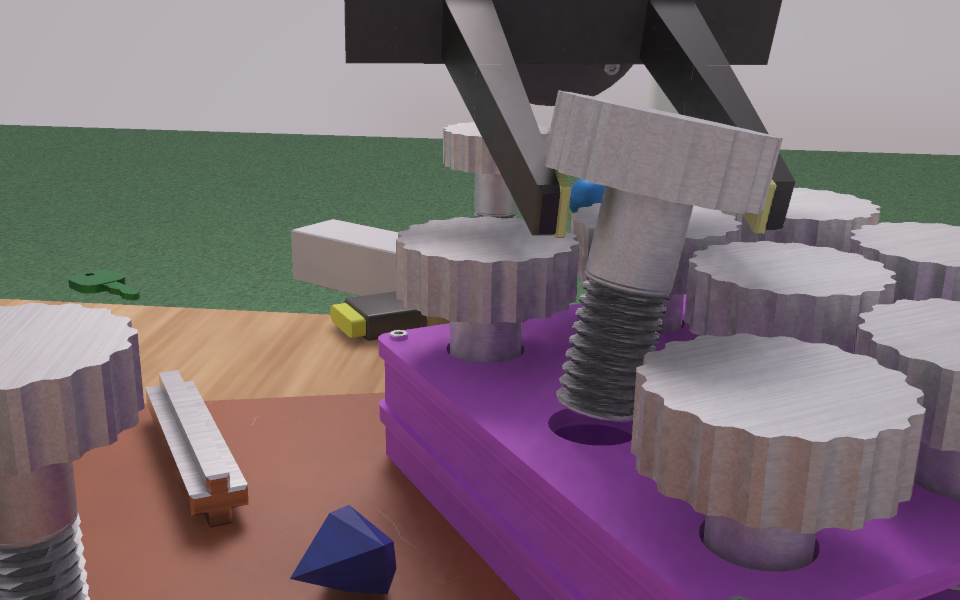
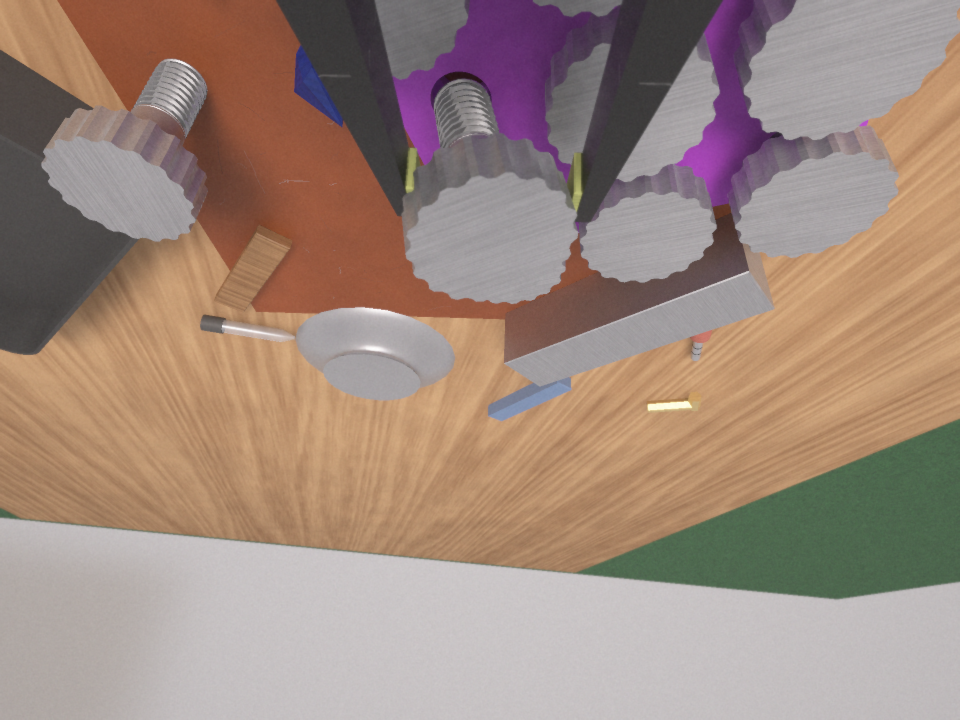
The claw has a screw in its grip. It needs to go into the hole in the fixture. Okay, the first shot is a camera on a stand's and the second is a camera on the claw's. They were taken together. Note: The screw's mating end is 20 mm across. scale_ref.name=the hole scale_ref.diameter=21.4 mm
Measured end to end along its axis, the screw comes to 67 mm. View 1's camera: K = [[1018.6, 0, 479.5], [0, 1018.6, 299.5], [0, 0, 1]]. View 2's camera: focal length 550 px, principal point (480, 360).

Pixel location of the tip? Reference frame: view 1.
(597, 407)
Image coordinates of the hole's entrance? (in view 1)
(595, 424)
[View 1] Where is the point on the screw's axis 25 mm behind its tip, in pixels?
(622, 302)
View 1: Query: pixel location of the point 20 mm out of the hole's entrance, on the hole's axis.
(599, 342)
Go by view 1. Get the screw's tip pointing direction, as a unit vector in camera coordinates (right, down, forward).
[-0.20, 0.95, 0.23]
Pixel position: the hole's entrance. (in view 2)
(461, 100)
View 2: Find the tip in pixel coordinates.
(462, 105)
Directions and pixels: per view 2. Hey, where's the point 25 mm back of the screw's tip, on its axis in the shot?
(472, 150)
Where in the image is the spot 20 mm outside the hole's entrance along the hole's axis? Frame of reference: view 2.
(457, 139)
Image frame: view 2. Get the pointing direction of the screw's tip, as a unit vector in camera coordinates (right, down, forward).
[-0.14, -0.83, 0.54]
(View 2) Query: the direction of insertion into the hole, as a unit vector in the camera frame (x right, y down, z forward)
[0.05, -0.86, 0.50]
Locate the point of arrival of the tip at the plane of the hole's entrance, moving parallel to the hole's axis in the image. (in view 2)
(462, 98)
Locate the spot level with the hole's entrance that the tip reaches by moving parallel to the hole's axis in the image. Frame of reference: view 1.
(596, 422)
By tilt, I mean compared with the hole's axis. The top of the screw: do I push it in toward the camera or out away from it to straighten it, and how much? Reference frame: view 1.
In toward the camera, 5.8 degrees
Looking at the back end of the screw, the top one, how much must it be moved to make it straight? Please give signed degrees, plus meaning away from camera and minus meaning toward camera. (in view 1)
-5.8°
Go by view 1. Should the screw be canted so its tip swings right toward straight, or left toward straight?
Right
